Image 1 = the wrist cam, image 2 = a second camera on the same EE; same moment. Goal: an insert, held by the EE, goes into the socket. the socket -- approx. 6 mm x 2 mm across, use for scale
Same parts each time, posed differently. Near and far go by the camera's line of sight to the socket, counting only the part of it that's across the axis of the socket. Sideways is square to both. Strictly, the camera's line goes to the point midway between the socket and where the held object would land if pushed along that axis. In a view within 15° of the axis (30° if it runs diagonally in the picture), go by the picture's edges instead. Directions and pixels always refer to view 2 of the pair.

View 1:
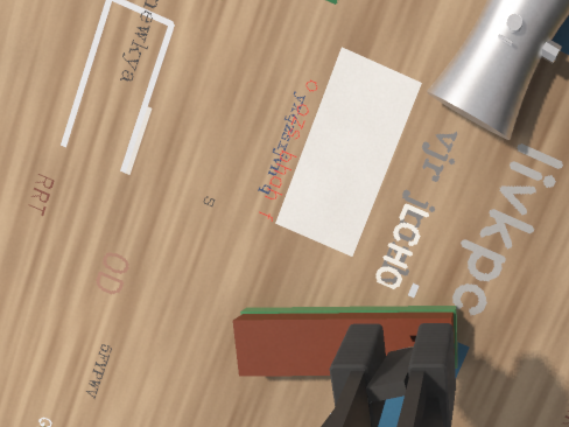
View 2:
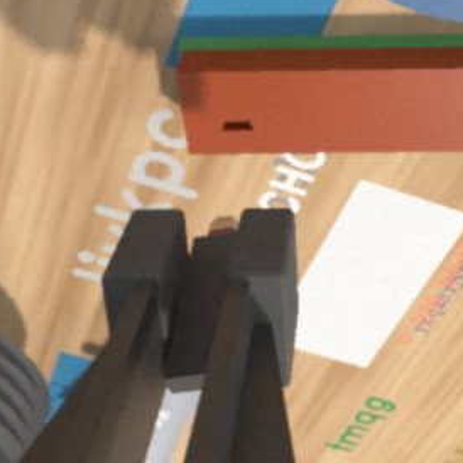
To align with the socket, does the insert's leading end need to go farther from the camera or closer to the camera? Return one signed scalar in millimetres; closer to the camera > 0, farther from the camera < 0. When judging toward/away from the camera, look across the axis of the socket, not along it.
3.6

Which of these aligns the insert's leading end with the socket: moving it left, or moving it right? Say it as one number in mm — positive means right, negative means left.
-0.7

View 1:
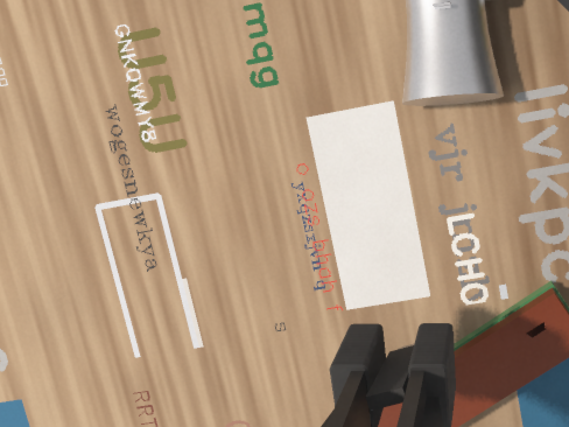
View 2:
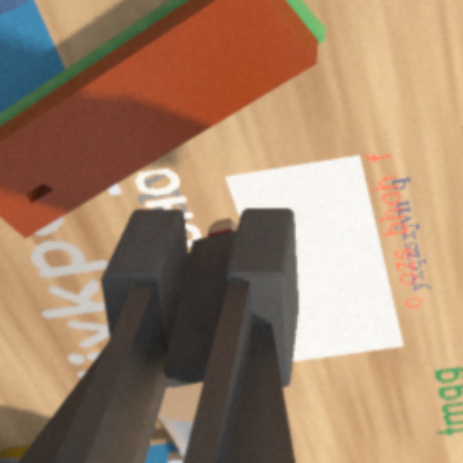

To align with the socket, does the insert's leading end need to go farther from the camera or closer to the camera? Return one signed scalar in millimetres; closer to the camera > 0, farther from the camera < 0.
-13.9

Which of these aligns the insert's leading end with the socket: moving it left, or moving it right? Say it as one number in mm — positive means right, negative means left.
-31.3

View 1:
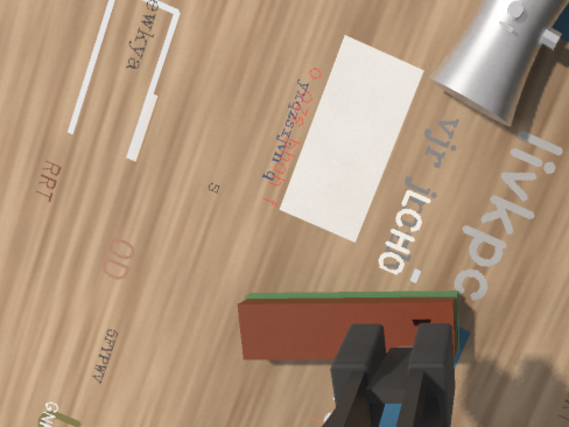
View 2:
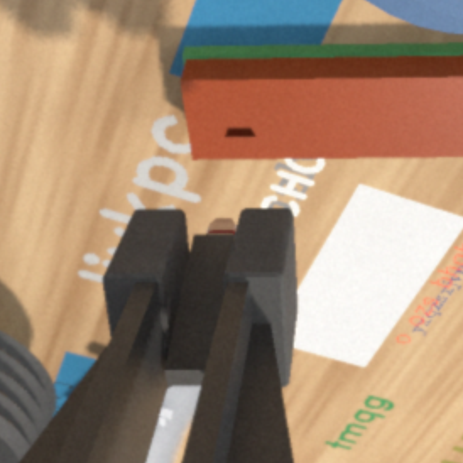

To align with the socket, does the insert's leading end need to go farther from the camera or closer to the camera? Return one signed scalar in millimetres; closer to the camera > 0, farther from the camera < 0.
0.1

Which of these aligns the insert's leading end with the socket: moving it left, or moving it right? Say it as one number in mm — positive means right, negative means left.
0.0

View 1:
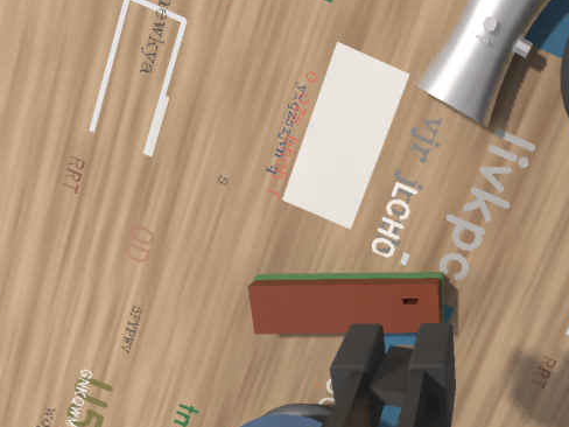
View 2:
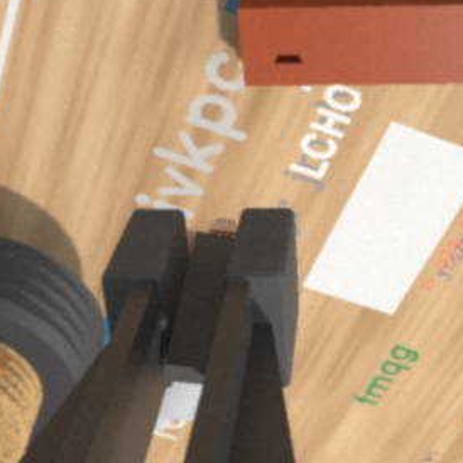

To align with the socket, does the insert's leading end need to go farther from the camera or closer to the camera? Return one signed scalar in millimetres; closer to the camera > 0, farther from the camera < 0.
5.8

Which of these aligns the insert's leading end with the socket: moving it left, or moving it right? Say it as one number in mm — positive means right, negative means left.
5.9

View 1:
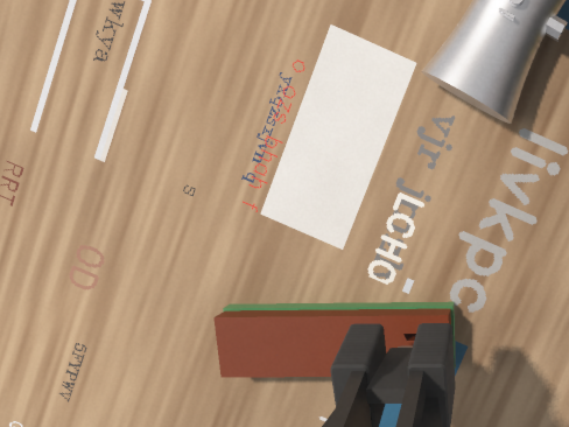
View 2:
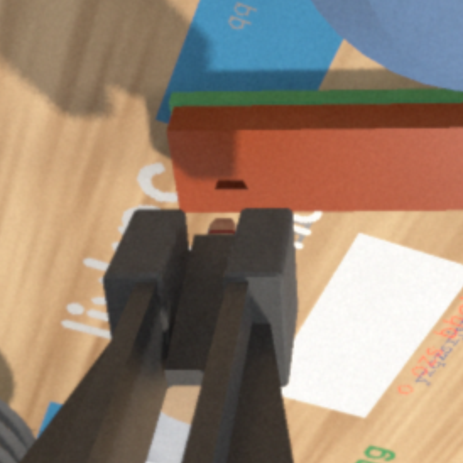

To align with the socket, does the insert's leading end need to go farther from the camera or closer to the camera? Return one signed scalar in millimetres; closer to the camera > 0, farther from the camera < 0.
0.0

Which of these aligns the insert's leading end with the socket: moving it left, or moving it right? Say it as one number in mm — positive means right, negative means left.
0.0

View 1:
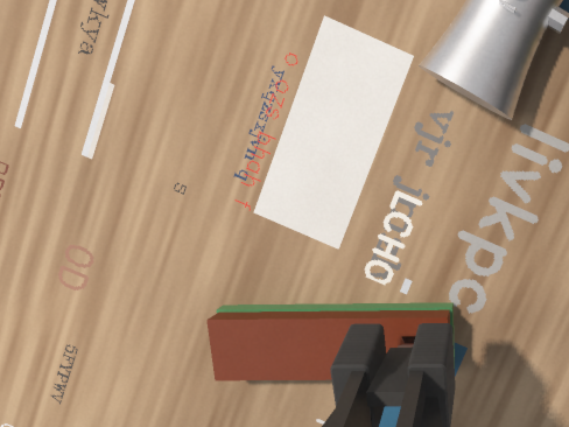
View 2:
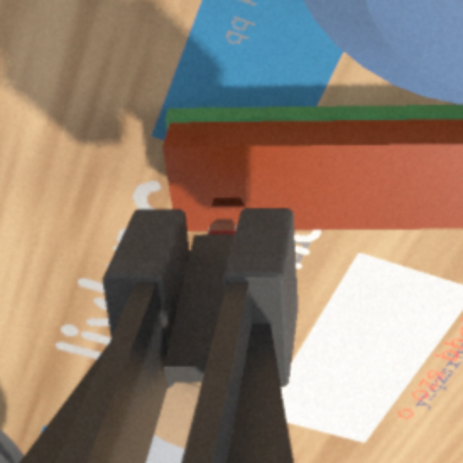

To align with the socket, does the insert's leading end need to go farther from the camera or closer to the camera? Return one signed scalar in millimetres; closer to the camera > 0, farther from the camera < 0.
-0.1

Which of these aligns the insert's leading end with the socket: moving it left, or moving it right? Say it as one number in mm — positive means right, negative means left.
-0.1
